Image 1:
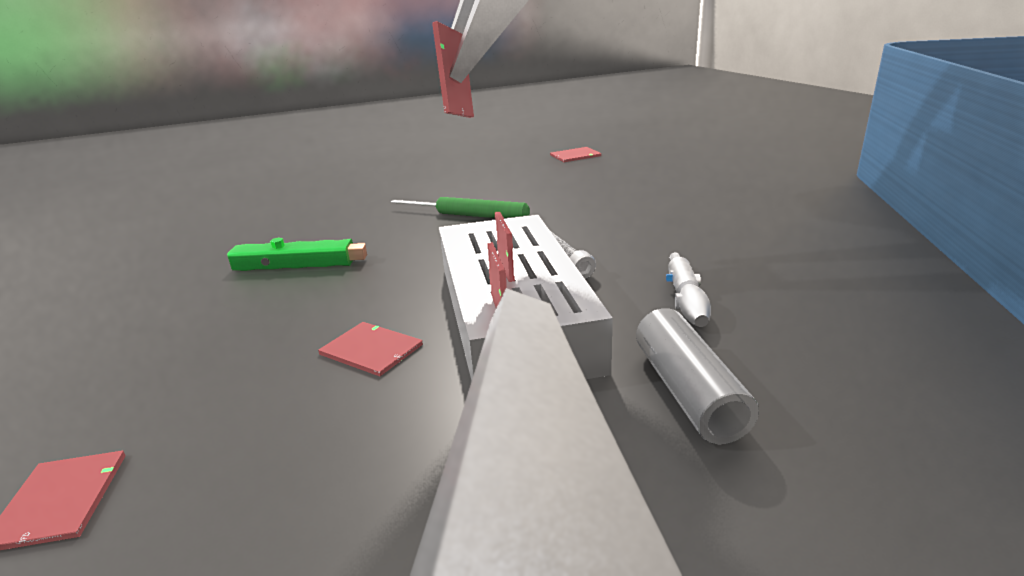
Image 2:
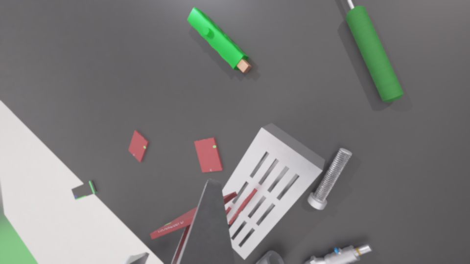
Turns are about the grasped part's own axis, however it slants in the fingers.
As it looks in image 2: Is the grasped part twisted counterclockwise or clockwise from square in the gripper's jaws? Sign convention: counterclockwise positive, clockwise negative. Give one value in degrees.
-28.7
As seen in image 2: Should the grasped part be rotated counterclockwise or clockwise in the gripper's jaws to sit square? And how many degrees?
Counterclockwise, 28.7 degrees
